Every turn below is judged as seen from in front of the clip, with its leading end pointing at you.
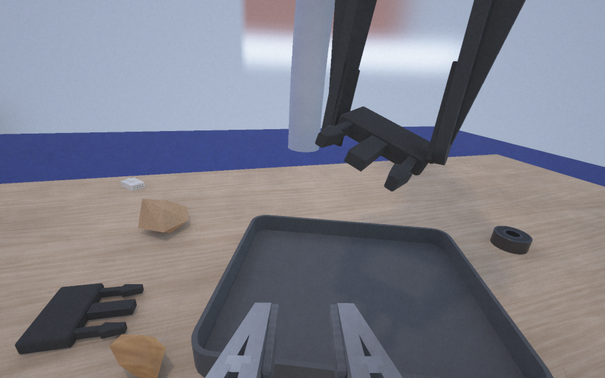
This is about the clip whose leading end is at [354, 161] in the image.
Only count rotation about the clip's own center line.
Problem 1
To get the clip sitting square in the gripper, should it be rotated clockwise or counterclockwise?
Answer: counterclockwise
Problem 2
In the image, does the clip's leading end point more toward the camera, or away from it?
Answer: toward
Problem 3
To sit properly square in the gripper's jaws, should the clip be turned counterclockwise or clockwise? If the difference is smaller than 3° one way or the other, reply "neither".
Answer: counterclockwise
